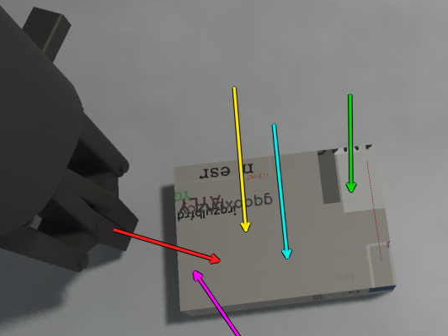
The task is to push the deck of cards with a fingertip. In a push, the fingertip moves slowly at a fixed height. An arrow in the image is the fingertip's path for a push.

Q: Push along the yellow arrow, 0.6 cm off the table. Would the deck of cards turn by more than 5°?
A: Yes.
